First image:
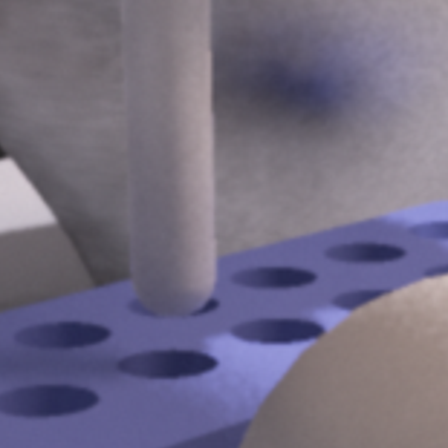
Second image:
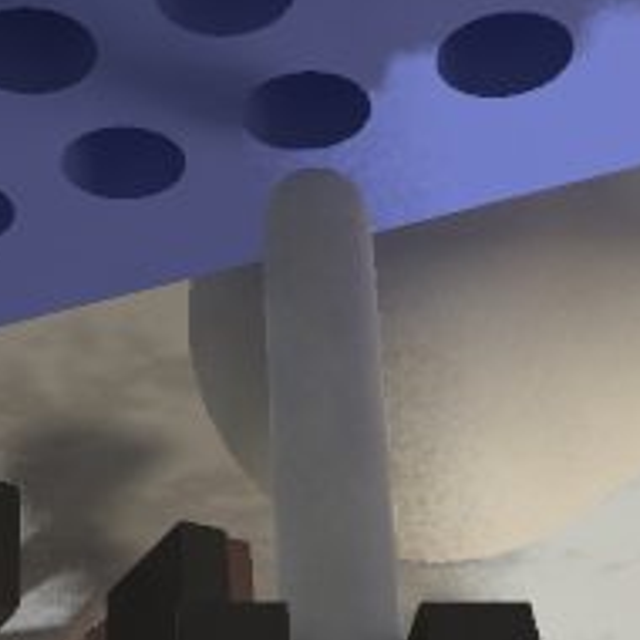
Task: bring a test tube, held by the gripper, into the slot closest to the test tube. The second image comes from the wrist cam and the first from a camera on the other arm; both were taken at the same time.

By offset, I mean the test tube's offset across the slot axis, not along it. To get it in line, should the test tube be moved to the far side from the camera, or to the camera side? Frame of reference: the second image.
To the camera side, 1.3 mm.

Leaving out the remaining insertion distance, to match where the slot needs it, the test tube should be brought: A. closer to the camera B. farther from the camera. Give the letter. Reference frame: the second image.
A

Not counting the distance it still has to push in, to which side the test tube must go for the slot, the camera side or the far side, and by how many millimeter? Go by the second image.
To the camera side, 1.3 mm.
